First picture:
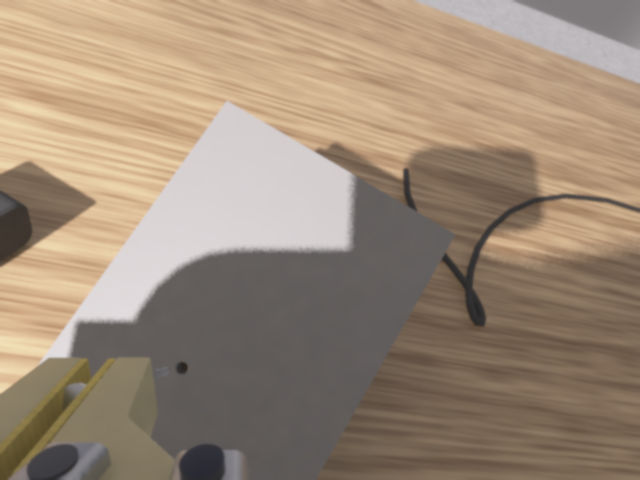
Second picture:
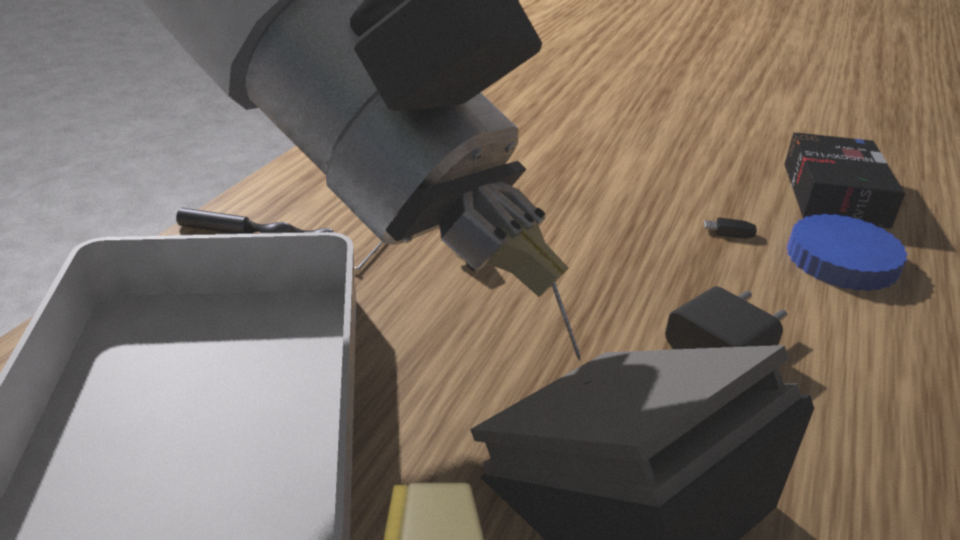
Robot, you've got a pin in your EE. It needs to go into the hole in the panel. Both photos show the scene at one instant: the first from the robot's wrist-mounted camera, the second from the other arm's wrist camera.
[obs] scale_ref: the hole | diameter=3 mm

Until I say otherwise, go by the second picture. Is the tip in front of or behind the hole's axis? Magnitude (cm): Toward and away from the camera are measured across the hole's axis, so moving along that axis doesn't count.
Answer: In front, 0.02 cm
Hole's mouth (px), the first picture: (181, 368)
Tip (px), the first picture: (170, 369)
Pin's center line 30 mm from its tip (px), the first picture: (107, 388)
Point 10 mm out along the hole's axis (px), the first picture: (167, 372)
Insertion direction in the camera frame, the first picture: [0.00, 0.19, 0.98]
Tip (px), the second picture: (580, 361)
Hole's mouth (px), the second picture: (586, 382)
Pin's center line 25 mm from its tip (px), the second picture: (558, 299)
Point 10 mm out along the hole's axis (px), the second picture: (577, 358)
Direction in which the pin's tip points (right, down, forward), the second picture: [0.33, 0.94, 0.09]
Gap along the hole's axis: 0.86 cm
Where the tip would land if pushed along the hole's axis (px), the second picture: (587, 382)
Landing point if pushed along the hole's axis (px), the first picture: (181, 366)
